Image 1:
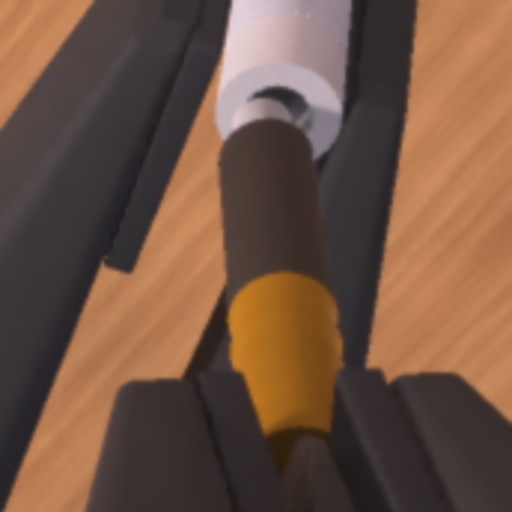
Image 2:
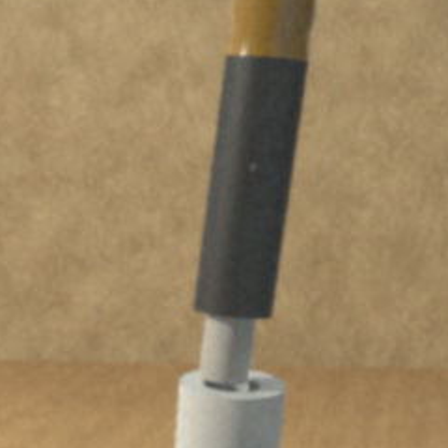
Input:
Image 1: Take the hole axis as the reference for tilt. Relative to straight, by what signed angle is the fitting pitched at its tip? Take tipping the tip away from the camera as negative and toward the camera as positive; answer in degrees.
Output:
-6°
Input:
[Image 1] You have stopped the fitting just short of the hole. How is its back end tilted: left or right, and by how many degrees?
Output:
Right, 6°
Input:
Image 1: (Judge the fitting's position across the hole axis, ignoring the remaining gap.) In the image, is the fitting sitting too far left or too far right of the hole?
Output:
Left
